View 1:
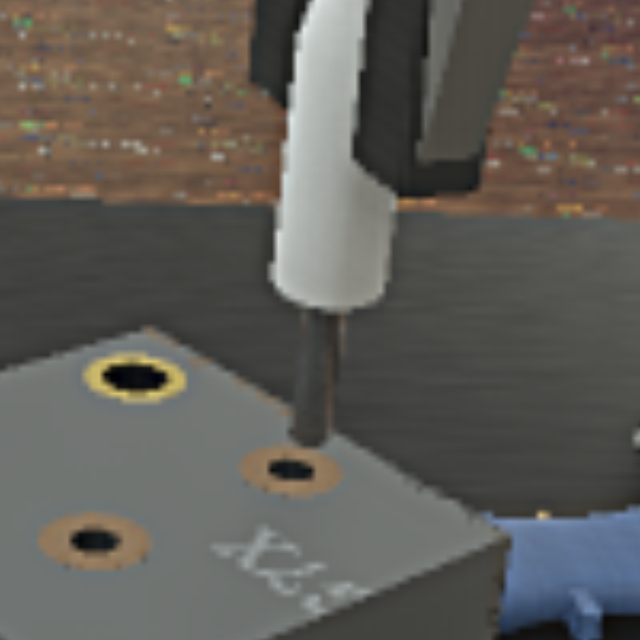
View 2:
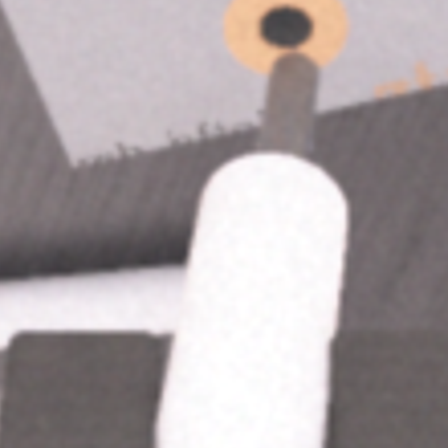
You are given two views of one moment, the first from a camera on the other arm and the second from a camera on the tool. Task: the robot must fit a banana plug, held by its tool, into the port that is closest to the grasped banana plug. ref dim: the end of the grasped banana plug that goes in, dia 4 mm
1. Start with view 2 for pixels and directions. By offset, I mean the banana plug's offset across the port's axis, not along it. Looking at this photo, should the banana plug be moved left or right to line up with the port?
It should be moved left.
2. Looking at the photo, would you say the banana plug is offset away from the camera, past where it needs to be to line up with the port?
Yes
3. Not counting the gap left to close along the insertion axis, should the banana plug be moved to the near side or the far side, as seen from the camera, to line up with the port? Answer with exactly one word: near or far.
near
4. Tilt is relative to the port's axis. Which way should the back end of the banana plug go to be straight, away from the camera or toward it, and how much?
Away from the camera, 3 degrees.
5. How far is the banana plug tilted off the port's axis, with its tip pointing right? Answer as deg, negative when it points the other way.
+6
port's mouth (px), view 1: (290, 470)
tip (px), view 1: (309, 440)
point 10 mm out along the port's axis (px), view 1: (299, 377)
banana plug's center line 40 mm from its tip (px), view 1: (354, 64)
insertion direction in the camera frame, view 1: [-0.12, 0.91, 0.41]
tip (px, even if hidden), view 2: (296, 68)
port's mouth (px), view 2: (285, 27)
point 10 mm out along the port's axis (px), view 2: (287, 106)
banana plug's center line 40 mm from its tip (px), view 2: (239, 434)
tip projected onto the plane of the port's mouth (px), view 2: (295, 48)
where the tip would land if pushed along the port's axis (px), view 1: (306, 463)
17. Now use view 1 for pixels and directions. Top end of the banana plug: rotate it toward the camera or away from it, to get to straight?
Away
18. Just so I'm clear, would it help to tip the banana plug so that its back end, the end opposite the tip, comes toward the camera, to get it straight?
No
